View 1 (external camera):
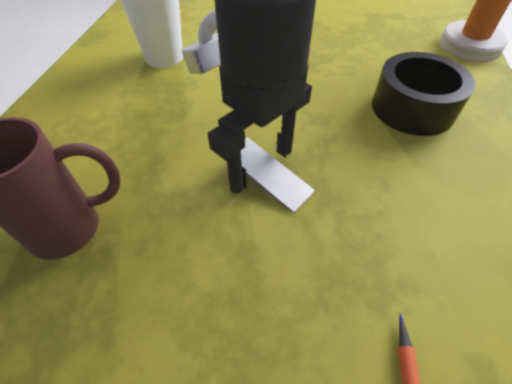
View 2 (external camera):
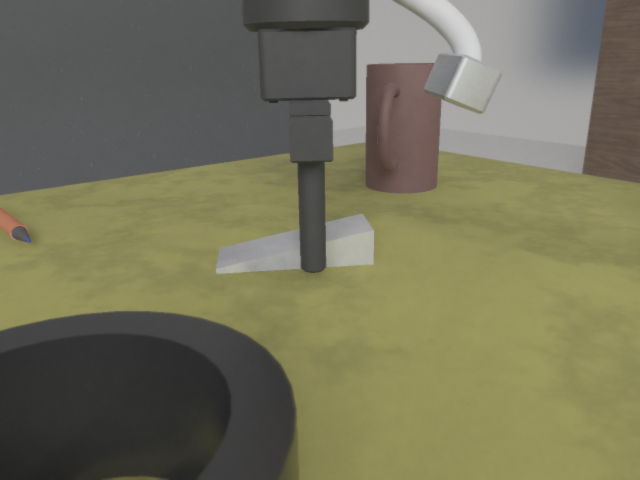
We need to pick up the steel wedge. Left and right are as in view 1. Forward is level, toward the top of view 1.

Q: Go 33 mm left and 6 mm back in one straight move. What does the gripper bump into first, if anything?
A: The steel wedge
